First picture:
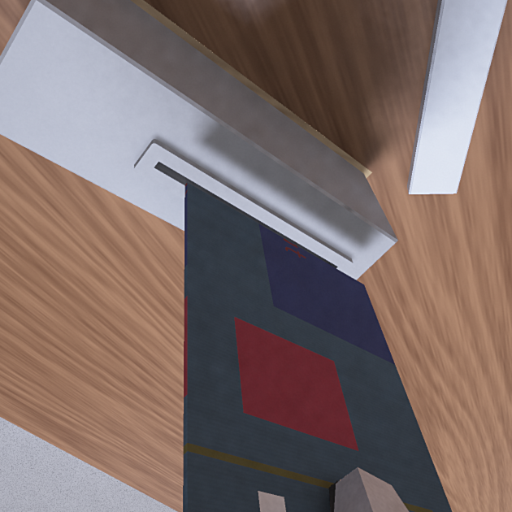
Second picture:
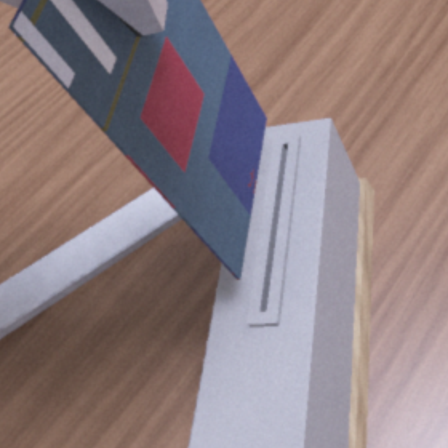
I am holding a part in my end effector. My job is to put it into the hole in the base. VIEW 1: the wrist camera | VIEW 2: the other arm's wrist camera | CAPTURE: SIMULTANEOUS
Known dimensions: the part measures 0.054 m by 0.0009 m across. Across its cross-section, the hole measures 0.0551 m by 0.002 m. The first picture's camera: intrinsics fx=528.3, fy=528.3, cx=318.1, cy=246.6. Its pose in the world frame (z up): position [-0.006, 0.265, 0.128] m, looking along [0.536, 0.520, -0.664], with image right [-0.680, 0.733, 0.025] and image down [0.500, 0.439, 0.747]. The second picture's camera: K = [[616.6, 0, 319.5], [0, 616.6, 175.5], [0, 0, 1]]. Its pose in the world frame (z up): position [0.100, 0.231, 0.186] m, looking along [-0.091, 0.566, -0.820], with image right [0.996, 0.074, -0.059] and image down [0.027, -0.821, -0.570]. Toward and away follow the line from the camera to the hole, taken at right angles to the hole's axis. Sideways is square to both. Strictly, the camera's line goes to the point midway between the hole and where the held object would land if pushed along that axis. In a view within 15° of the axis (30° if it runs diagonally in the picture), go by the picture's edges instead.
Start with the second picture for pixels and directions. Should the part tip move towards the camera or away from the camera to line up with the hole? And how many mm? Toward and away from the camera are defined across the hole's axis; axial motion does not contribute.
6 mm towards
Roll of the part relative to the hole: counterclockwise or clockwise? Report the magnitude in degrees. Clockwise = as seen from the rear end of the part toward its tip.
0°
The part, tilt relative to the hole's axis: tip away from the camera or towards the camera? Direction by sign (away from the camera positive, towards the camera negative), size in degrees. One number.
0
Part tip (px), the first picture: [284, 240]
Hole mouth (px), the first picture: [255, 222]
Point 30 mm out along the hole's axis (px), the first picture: [270, 306]
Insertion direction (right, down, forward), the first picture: [-0.19, -0.60, 0.77]
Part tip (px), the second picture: [253, 192]
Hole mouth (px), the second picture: [275, 220]
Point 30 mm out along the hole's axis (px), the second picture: [232, 158]
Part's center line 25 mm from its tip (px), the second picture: [216, 137]
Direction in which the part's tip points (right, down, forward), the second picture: [0.29, 0.57, 0.77]
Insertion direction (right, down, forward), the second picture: [0.30, 0.56, 0.77]
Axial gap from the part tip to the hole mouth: 8 mm
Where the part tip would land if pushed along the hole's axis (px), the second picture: [264, 207]
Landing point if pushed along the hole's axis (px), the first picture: [279, 220]
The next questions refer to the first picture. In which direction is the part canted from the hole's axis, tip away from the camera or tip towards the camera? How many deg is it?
1° towards
